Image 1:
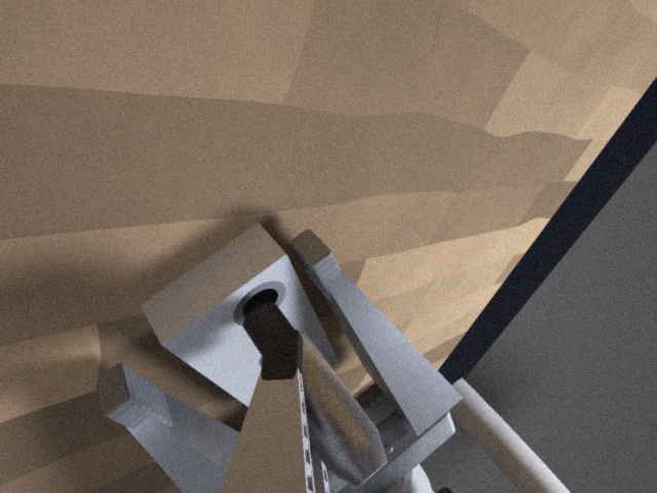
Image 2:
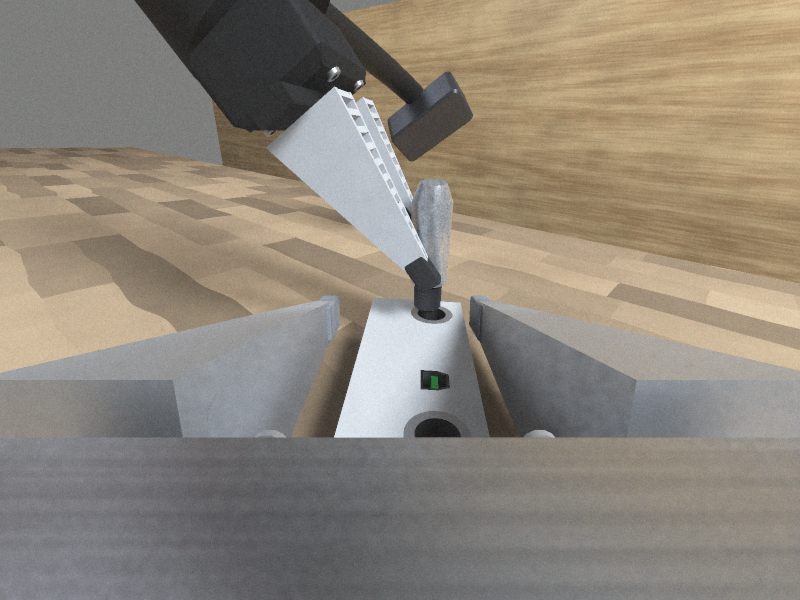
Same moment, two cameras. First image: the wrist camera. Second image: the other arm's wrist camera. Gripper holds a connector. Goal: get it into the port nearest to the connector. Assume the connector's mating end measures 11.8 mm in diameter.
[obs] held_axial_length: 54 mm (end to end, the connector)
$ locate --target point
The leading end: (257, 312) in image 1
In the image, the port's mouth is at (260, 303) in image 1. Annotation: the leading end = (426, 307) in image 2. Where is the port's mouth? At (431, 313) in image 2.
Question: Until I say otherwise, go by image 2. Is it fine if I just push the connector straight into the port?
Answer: Not yet. Tilt the connector's rear end 5.5 degrees further from the camera, pivoting on its leading end. Move the connector 2 mm to the right and 1 mm nearer to the camera. Then guide it straight in.
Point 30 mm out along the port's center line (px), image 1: (318, 379)
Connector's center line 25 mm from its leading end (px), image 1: (304, 380)
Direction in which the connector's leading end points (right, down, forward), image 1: [-0.59, -0.67, 0.45]
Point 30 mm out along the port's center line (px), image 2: (437, 248)
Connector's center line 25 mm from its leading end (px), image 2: (429, 255)
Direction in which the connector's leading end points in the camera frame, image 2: [-0.01, 0.85, 0.53]
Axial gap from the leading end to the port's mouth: 2 mm
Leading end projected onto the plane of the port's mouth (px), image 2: (426, 312)
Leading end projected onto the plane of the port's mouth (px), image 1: (253, 306)
